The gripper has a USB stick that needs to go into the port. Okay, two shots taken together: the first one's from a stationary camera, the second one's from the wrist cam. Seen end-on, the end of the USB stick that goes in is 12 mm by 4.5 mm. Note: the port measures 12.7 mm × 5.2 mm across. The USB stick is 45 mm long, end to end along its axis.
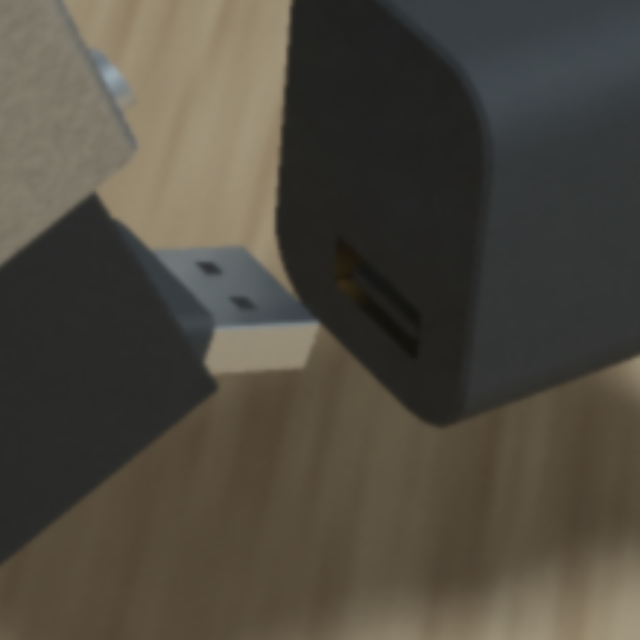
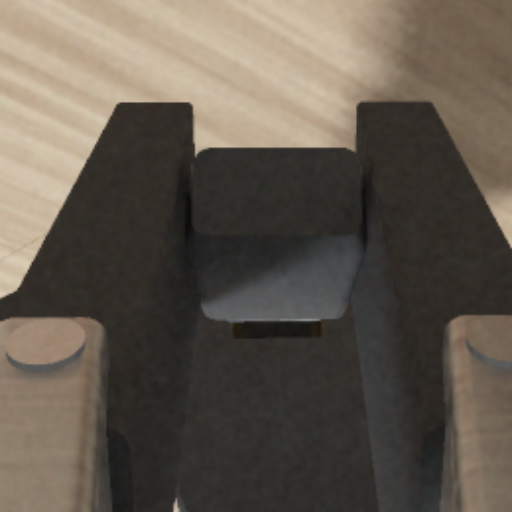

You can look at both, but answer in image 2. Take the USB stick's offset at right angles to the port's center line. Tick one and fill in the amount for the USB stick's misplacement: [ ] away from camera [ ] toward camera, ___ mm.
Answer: Toward camera, 3.2 mm
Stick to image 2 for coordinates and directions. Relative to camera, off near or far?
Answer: Near
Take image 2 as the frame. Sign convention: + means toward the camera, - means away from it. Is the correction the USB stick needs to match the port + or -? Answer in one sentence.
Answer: The correction is -.
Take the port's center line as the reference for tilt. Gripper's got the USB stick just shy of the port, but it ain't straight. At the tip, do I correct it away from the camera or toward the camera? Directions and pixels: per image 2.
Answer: Toward
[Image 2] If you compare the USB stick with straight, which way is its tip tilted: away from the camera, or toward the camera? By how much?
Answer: Away from the camera, 16 degrees
